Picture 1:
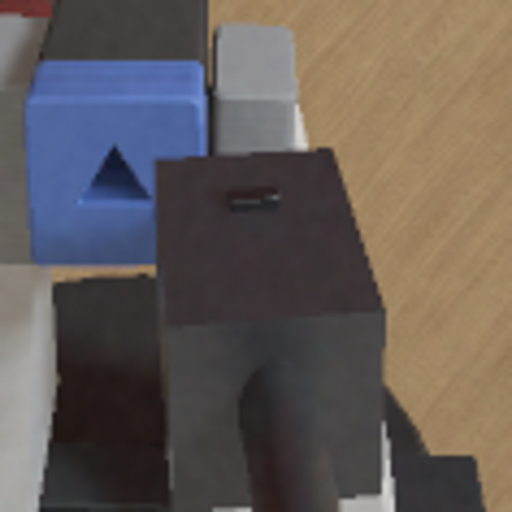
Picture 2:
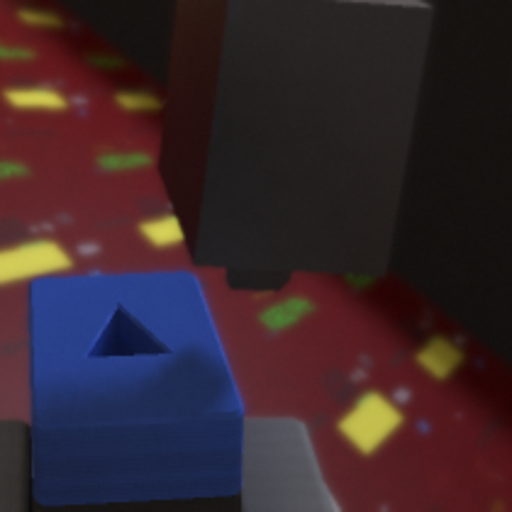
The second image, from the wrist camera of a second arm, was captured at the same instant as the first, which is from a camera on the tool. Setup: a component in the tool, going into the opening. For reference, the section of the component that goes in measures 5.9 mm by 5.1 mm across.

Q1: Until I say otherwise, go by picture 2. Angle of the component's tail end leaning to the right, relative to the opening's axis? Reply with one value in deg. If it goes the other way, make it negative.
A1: 6
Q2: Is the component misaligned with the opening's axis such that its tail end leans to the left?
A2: No
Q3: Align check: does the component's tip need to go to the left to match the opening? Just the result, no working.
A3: Yes
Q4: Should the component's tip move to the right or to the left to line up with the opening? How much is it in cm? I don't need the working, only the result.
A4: 1.10 cm left
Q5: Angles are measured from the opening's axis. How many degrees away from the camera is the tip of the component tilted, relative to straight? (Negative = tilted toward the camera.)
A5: -2°
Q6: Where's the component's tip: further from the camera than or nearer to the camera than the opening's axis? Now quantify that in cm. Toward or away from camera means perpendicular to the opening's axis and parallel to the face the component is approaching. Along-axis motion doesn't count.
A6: 0.41 cm further
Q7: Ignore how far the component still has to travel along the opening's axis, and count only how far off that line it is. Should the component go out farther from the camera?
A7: No
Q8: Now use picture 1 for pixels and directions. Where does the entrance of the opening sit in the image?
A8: [114, 185]
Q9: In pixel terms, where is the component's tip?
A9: [236, 193]
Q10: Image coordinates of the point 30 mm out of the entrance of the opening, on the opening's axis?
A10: [77, 413]
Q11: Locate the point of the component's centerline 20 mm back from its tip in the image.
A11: [263, 335]
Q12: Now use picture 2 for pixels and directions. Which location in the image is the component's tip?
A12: [249, 281]
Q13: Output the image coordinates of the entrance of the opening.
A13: [124, 336]
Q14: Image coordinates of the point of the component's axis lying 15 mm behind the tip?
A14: [272, 126]
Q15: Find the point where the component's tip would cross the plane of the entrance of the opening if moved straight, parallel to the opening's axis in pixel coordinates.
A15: [248, 318]
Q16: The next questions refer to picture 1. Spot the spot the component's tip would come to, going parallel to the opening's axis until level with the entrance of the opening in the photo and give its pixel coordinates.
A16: [236, 170]
